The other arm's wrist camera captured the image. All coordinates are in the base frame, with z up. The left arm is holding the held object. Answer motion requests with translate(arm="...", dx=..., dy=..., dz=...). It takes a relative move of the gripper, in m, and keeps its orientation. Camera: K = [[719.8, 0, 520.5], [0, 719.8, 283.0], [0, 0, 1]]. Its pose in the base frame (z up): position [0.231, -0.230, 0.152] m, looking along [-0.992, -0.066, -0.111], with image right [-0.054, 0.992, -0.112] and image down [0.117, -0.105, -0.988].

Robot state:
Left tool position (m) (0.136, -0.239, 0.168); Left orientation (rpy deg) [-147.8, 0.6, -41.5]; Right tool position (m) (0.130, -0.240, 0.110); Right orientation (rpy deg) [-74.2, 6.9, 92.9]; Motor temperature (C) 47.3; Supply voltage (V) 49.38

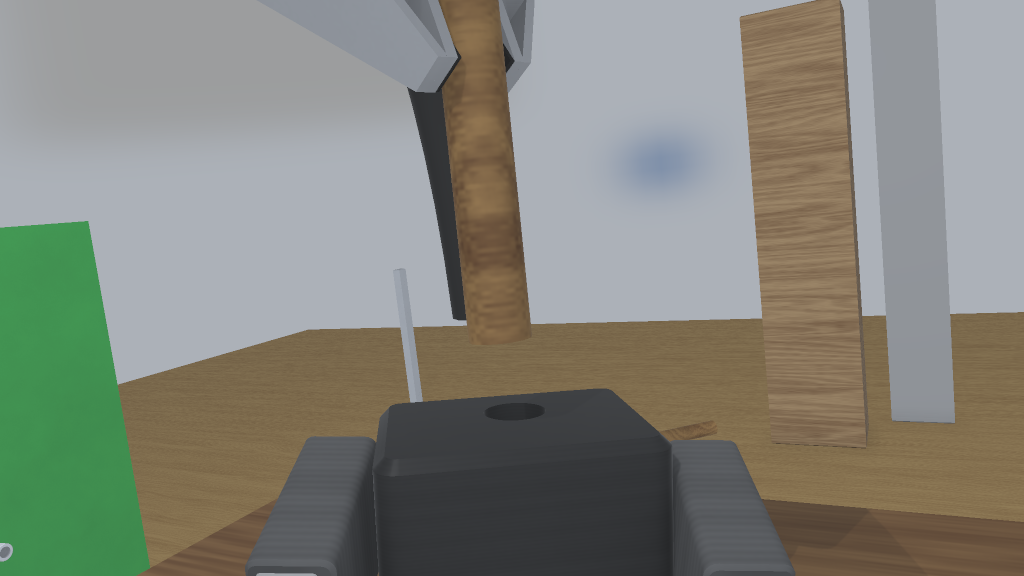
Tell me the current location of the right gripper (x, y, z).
(0.130, -0.240, 0.110)

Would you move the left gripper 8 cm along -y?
translate(arm="left", dx=0.000, dy=-0.080, dz=0.000)
